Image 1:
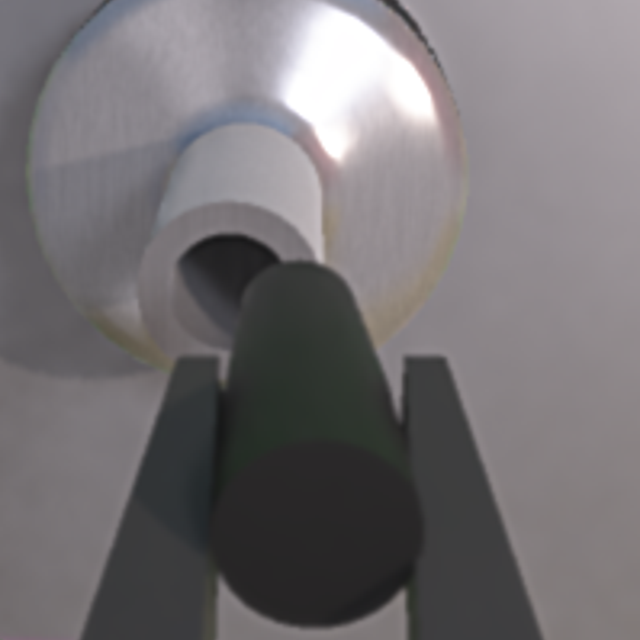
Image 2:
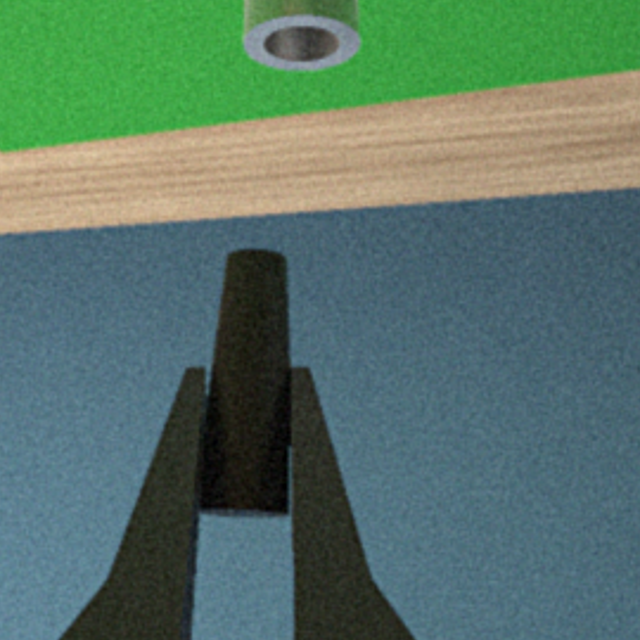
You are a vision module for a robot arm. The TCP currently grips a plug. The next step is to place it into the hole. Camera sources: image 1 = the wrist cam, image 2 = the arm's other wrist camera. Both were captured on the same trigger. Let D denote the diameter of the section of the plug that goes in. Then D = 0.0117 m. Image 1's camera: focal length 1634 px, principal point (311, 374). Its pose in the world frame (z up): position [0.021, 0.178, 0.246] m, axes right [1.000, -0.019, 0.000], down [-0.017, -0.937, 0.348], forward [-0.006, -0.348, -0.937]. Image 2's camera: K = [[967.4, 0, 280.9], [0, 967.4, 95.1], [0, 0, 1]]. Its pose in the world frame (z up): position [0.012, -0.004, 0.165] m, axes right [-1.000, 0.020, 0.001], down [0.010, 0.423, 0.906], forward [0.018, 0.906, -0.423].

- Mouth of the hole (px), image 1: (230, 292)
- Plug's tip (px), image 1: (298, 315)
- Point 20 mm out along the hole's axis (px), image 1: (219, 362)
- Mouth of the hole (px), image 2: (301, 44)
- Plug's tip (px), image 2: (256, 258)
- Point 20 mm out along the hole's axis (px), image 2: (303, 163)
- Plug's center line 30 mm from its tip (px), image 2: (246, 469)
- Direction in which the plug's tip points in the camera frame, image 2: [0.04, -0.89, 0.46]
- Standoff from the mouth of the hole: 32.1 mm
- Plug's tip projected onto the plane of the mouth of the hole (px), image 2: (258, 68)
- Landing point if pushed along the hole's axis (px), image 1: (301, 210)
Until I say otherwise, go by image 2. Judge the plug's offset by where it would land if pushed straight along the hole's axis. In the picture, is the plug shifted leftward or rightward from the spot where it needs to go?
It's shifted leftward.
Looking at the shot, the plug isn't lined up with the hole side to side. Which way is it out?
Left
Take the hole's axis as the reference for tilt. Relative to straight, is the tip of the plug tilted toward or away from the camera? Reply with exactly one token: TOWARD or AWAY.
AWAY
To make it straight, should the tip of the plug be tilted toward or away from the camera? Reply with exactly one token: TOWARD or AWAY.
TOWARD
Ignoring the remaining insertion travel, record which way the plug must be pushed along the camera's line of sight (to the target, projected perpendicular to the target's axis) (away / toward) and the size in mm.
Toward, 8.2 mm
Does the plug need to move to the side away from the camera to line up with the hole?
No
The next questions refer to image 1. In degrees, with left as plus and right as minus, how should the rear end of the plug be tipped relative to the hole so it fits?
+2°
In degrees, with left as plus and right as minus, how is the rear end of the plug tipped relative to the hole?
-2°
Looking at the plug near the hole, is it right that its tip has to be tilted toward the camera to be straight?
No
